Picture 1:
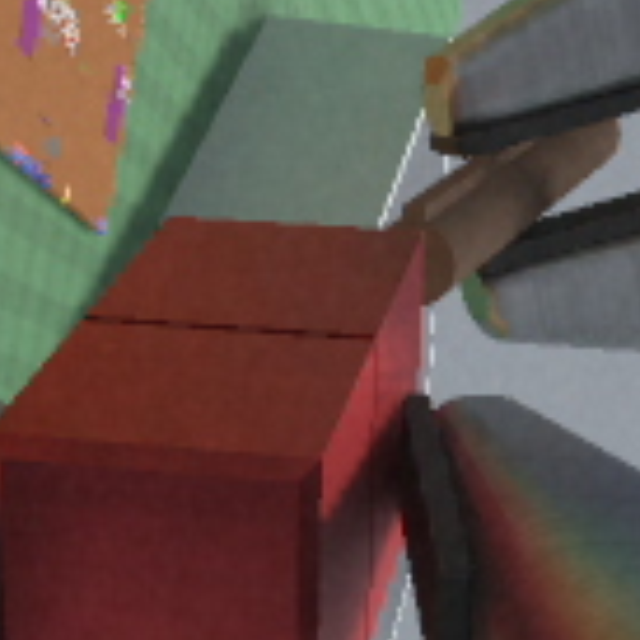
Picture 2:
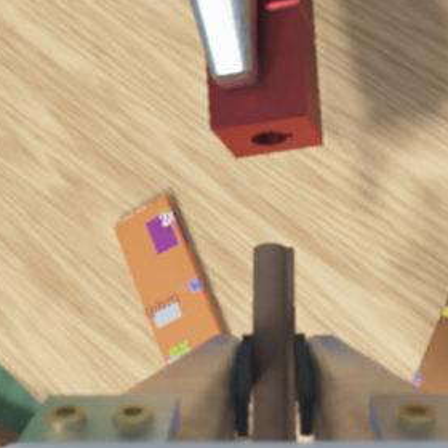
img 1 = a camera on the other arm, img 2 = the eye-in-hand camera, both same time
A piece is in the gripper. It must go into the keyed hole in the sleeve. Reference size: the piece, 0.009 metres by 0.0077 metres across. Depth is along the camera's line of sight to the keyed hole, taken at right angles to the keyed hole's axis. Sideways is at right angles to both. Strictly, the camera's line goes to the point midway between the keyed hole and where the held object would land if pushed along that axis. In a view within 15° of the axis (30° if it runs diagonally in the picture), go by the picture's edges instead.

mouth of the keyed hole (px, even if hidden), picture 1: (294, 360)
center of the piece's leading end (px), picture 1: (412, 263)
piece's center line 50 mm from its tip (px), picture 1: (574, 141)
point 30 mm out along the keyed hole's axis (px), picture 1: (354, 249)
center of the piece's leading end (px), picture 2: (270, 250)
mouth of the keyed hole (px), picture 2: (268, 138)
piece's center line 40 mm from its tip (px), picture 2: (271, 433)
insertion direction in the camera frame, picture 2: [-0.07, -0.99, 0.09]
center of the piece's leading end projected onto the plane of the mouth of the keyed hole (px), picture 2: (262, 129)
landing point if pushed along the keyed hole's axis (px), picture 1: (367, 365)

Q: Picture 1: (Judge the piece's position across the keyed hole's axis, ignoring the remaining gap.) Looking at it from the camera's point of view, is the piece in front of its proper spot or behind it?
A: front

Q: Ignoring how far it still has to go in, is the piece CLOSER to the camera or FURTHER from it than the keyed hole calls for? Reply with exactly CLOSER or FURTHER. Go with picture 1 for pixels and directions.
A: CLOSER

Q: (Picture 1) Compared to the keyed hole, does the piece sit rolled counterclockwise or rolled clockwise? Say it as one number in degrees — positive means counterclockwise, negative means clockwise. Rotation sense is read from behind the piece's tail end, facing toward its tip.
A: -1

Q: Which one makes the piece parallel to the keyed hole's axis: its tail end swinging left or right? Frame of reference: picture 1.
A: left

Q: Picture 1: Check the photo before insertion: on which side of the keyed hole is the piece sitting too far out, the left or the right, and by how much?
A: The right, 5.1 mm

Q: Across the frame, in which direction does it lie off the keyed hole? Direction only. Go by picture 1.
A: right
